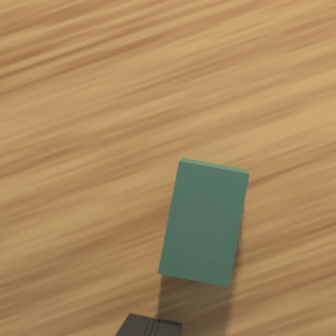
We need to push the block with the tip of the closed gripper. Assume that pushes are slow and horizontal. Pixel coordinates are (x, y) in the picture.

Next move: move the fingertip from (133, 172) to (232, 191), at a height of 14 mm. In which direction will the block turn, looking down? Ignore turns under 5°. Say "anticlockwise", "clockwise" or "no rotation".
clockwise

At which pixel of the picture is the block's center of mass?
(204, 218)

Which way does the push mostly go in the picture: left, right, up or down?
right
